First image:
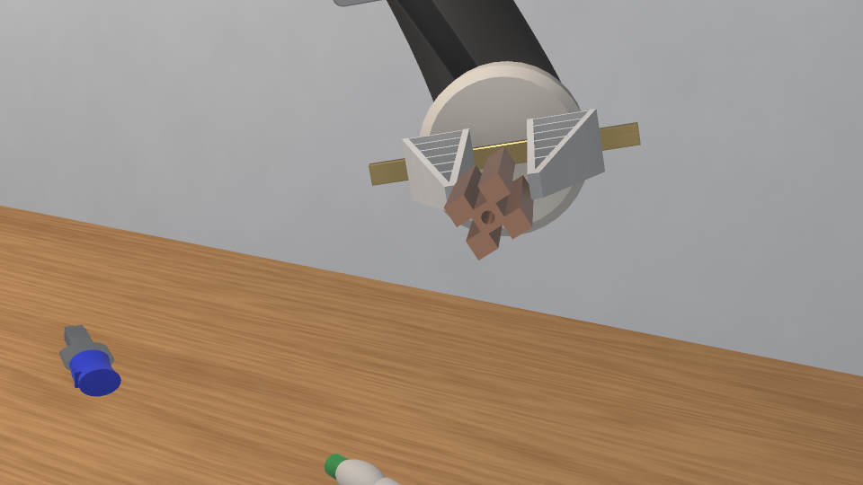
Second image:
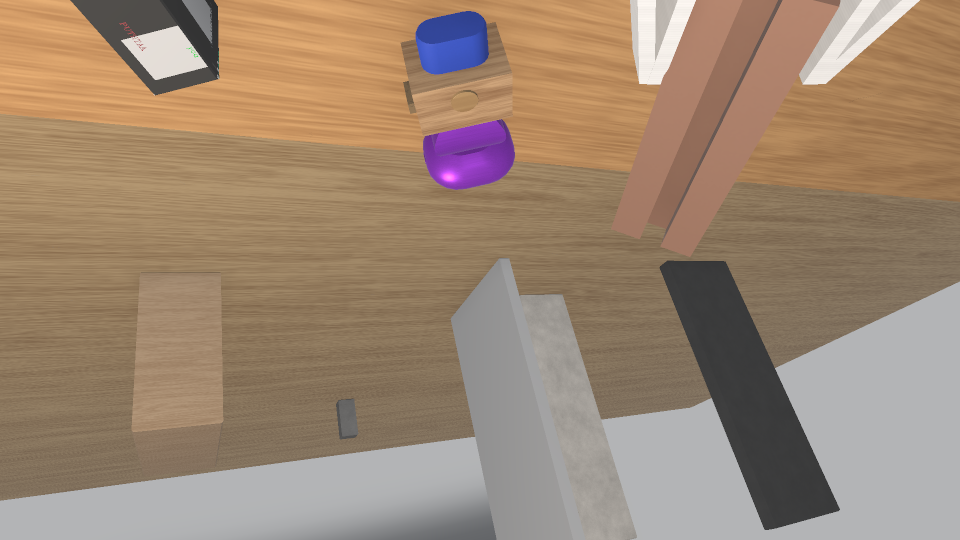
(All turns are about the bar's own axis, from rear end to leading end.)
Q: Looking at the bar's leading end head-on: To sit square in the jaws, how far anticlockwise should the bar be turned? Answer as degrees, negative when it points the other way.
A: -24
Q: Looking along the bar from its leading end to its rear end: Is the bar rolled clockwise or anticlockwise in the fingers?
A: Anticlockwise
